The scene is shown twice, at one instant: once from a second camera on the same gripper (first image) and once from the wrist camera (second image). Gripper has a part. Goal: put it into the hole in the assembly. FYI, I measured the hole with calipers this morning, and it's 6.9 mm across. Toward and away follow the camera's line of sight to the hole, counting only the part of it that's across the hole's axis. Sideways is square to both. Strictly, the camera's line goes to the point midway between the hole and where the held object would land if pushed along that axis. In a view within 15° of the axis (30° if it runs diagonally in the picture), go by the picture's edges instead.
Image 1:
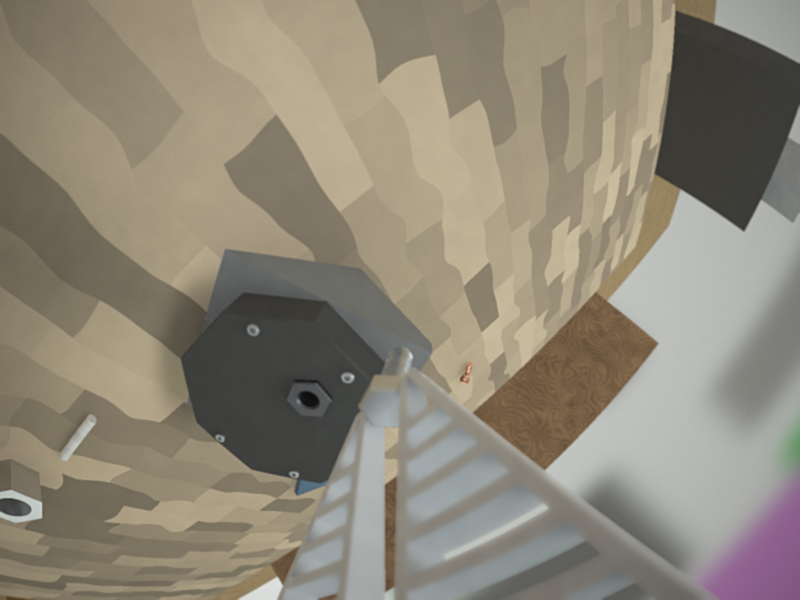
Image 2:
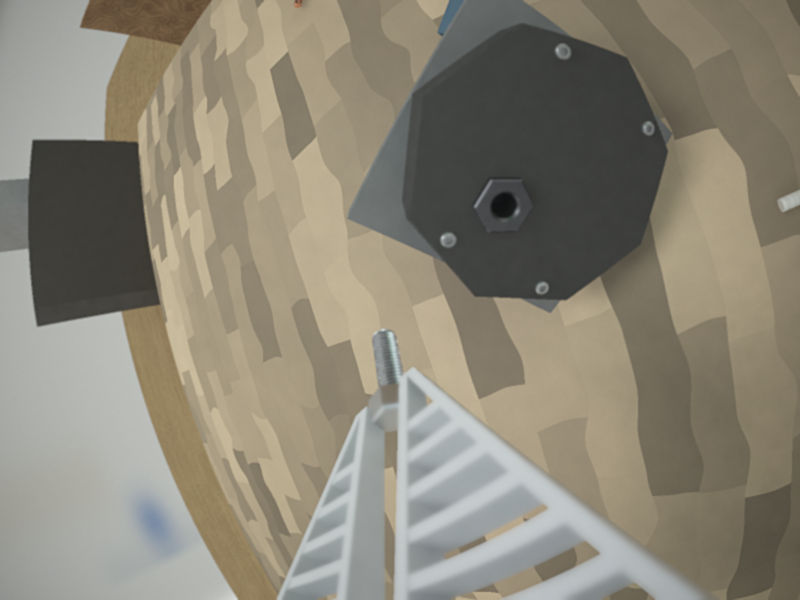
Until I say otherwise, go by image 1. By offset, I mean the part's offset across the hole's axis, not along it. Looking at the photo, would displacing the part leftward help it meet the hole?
Yes
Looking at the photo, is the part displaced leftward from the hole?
No
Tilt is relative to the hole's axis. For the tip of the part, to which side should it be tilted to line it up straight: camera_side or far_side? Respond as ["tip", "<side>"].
["tip", "camera_side"]
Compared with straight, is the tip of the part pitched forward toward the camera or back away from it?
The tip is pitched back away from the camera.
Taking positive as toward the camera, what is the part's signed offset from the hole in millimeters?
+35.8 mm
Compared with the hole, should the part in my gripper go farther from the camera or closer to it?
It should go farther from the camera.
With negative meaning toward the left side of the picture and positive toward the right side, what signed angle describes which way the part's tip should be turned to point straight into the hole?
-5.6°
